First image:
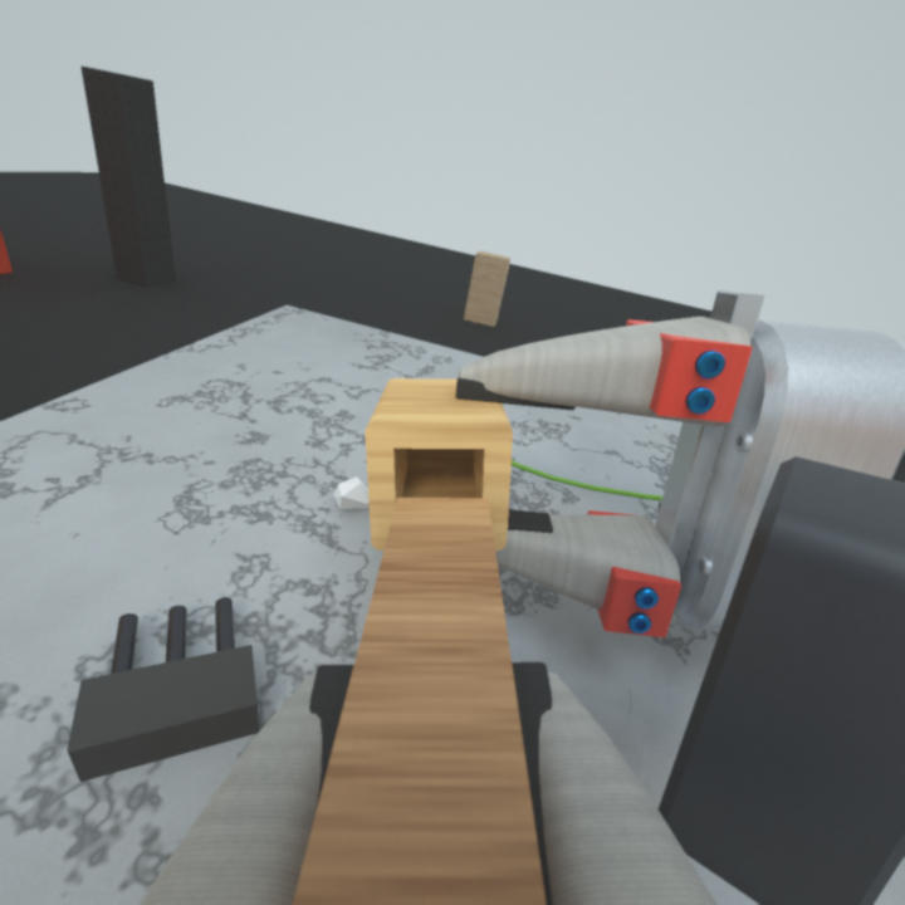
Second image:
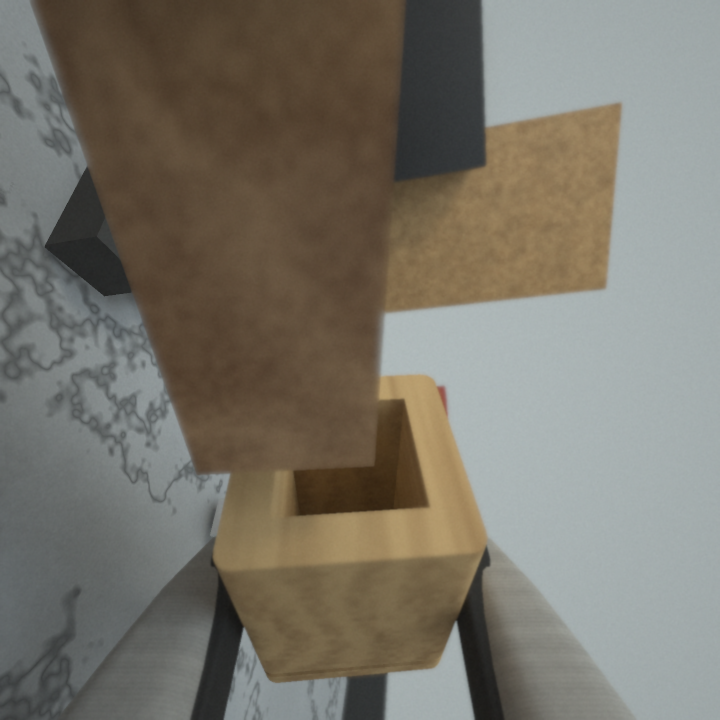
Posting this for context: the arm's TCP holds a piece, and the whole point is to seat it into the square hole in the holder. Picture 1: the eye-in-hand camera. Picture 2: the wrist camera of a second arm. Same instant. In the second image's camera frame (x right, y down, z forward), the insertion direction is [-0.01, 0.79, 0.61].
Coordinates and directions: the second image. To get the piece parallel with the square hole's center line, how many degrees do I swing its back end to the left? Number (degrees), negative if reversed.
+1

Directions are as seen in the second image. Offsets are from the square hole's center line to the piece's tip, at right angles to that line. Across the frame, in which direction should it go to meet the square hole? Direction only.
right

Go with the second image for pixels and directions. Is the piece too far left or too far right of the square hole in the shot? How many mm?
Left, 7.3 mm

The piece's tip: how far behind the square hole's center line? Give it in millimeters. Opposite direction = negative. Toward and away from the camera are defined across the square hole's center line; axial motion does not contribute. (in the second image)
-0.5

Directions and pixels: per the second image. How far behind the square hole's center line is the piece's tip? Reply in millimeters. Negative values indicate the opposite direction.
-0.5

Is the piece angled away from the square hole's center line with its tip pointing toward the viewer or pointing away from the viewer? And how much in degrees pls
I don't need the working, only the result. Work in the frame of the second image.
1 degree toward
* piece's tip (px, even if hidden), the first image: (442, 536)
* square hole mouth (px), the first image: (439, 489)
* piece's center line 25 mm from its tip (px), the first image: (439, 606)
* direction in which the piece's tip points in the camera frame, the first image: [0.01, -0.34, 0.94]
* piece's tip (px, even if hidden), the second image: (292, 412)
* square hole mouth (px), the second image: (347, 449)
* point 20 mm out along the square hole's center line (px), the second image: (344, 341)
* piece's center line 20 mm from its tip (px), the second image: (276, 273)
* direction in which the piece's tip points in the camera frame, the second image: [-0.02, 0.80, 0.60]
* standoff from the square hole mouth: 9.3 mm
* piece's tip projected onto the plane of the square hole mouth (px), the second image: (298, 457)
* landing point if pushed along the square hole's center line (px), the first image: (443, 516)

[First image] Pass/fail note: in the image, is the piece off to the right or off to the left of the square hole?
Off to the right

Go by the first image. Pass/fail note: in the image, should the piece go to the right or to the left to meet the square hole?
To the left
